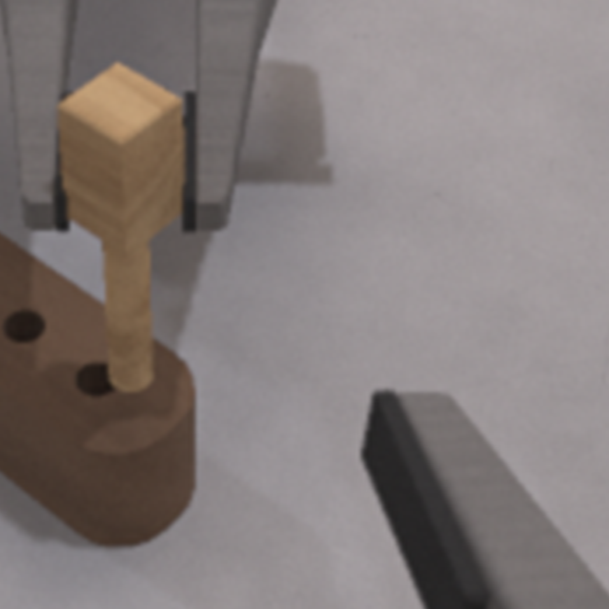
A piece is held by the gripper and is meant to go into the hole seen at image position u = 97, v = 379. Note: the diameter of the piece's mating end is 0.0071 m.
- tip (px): (131, 374)
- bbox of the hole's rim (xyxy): [74, 361, 119, 396]
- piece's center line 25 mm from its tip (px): (126, 268)
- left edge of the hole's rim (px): (74, 380)
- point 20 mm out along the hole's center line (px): (92, 298)
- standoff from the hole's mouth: 7.5 mm
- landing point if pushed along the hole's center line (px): (132, 403)
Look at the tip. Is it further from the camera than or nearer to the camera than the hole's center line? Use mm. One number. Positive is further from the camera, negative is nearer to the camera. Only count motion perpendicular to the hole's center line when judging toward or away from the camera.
-5.6
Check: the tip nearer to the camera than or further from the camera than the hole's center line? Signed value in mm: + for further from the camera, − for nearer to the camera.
-5.6
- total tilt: 0 degrees
